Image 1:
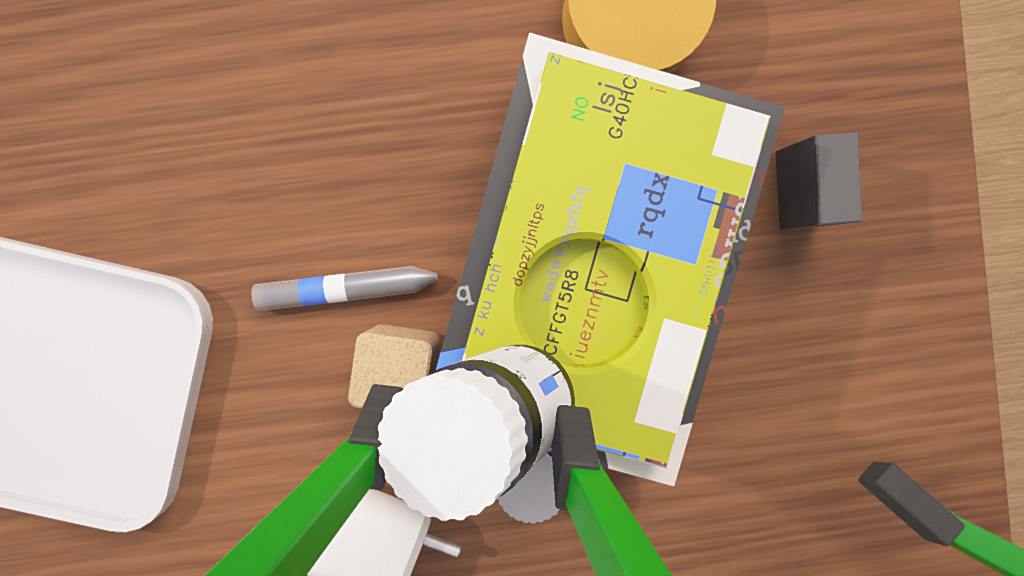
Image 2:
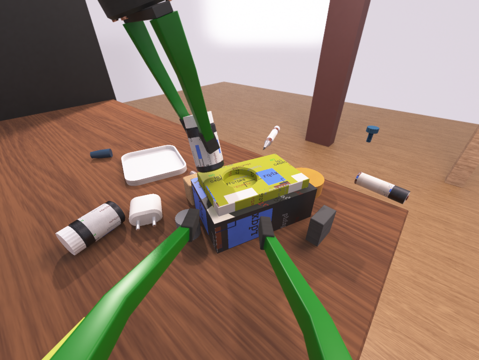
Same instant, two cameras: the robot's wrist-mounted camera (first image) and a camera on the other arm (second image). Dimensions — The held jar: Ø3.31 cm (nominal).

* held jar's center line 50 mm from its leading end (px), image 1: [463, 434]
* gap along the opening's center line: 14.2 mm
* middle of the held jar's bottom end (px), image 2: [211, 168]
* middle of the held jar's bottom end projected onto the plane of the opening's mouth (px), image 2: [211, 178]
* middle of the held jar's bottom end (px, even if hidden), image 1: [522, 397]

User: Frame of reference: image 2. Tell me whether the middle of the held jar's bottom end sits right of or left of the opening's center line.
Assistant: left

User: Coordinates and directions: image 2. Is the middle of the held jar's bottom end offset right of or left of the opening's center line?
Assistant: left
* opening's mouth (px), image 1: [585, 303]
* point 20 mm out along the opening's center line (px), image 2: [240, 162]
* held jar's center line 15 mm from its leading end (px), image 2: [207, 156]
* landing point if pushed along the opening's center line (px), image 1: [521, 389]
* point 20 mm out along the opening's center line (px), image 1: [594, 307]

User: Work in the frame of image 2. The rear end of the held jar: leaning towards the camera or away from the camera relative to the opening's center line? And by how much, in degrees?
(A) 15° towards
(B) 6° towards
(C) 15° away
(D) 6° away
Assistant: C

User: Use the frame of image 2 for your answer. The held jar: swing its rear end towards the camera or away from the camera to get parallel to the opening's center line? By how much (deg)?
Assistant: towards, 15°
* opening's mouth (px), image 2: [240, 176]
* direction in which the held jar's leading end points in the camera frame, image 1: [0.29, -0.03, 0.96]

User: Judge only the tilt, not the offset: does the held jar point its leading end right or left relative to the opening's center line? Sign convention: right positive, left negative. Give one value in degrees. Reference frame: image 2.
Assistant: 10

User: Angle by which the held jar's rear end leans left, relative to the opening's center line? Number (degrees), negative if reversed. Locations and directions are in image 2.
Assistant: 10
